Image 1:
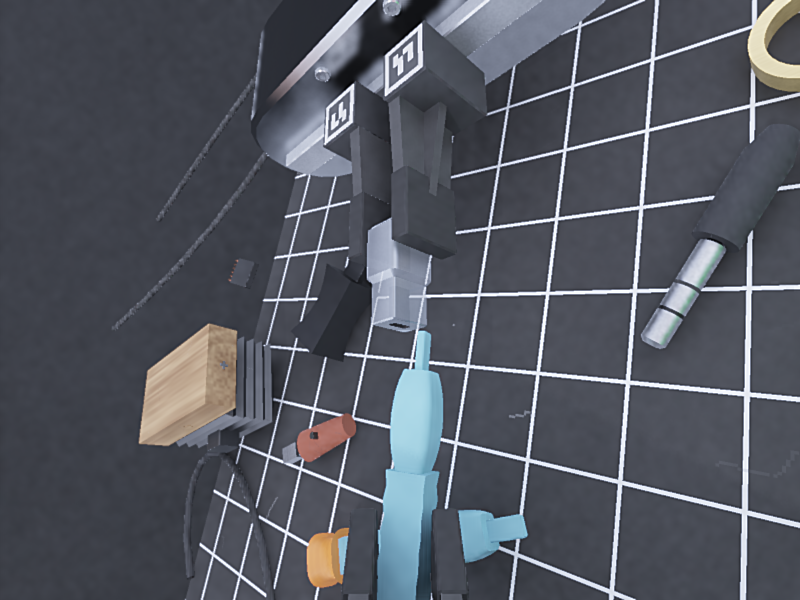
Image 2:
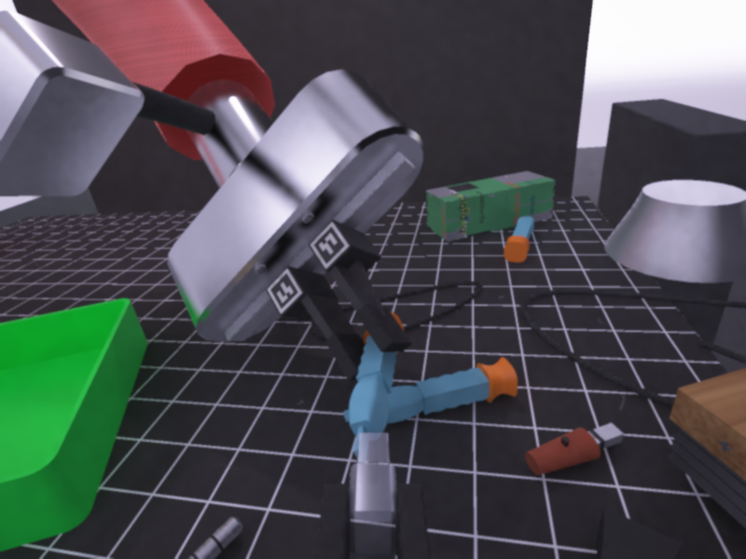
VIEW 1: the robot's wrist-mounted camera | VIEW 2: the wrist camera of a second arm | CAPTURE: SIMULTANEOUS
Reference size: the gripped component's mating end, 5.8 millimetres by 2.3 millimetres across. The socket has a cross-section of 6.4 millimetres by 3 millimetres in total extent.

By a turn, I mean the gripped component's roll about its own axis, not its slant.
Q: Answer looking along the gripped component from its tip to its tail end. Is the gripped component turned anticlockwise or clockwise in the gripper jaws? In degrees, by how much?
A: clockwise, 21.8 degrees
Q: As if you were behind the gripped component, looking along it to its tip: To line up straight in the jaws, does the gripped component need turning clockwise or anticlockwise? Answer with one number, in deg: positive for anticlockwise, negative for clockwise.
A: -21.8
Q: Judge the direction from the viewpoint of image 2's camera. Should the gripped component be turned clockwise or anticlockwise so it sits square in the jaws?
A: anticlockwise
